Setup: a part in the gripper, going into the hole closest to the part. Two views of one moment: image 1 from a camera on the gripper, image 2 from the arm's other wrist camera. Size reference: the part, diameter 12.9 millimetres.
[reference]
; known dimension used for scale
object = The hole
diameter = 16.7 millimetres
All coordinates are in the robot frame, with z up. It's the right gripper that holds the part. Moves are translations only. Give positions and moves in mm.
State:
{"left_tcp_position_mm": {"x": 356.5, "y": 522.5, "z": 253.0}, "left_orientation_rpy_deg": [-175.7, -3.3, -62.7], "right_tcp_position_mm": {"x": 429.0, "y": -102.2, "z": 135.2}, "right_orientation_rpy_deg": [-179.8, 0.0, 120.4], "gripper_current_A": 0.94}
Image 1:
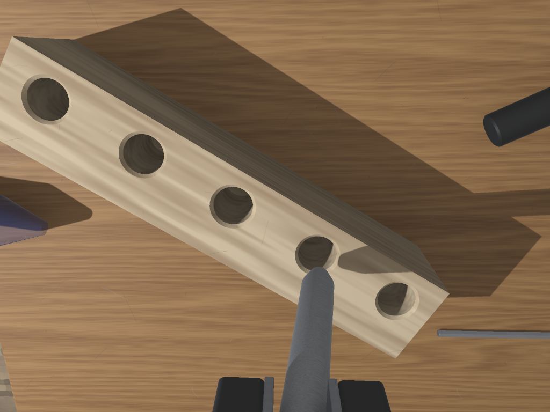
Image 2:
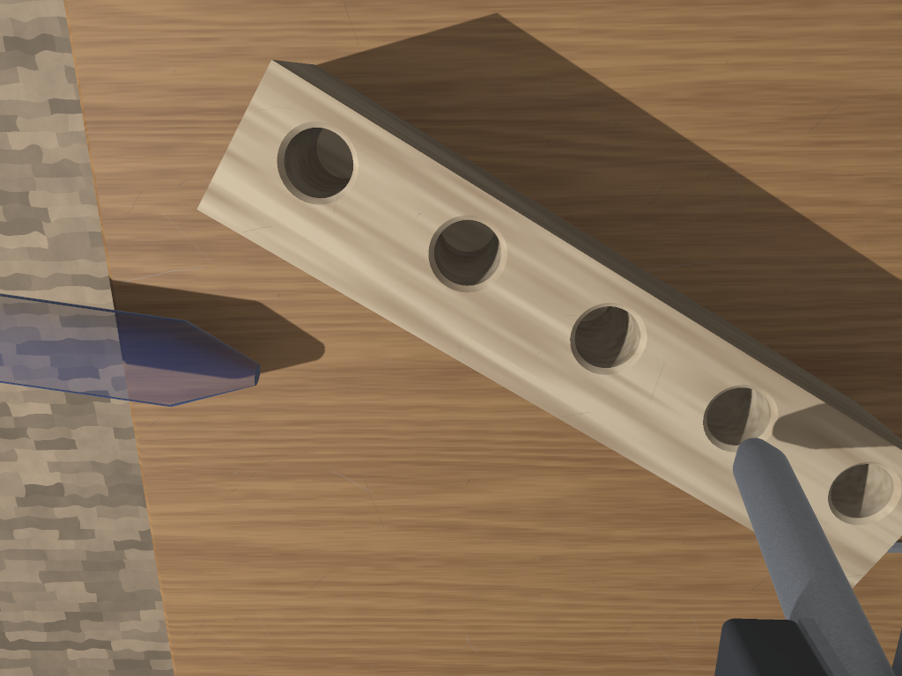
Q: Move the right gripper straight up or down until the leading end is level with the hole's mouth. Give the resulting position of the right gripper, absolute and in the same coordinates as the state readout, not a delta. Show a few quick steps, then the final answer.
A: Now at {"x": 429.0, "y": -102.2, "z": 135.2}
Move by {"x": 0.0, "y": 0.0, "z": -11.0}
x: 429.0 + 0.0 = 429.0
y: -102.2 + 0.0 = -102.2
z: 135.2 - 11.0 = 124.2
So: {"x": 429.0, "y": -102.2, "z": 124.2}
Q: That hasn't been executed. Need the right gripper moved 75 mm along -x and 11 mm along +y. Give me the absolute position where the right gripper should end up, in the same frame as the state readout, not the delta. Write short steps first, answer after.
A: Now at {"x": 429.0, "y": -102.2, "z": 135.2}
Move by {"x": -75.0, "y": 11.0, "z": 0.0}
x: 429.0 - 75.0 = 354.0
y: -102.2 + 11.0 = -91.2
z: 135.2 + 0.0 = 135.2
So: {"x": 354.0, "y": -91.2, "z": 135.2}
